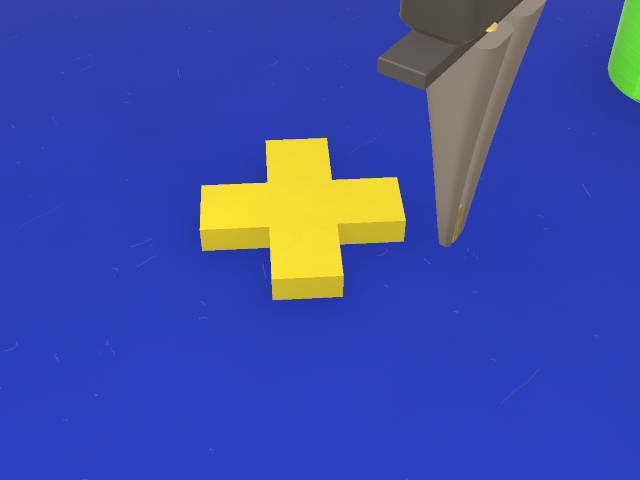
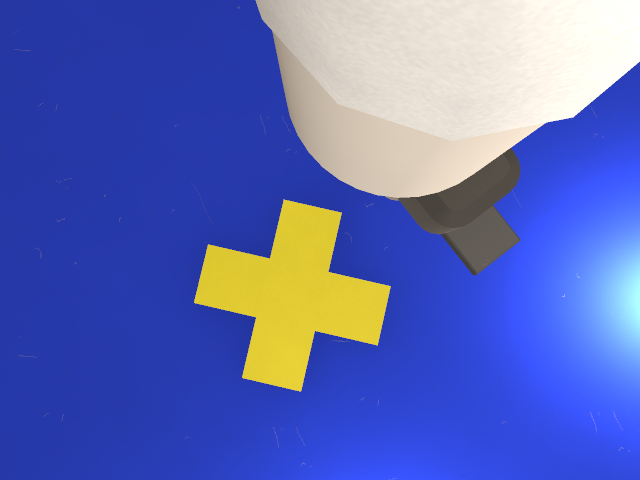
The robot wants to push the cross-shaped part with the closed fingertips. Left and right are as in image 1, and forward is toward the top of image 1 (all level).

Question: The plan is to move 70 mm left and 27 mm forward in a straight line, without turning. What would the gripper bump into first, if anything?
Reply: The cross-shaped part
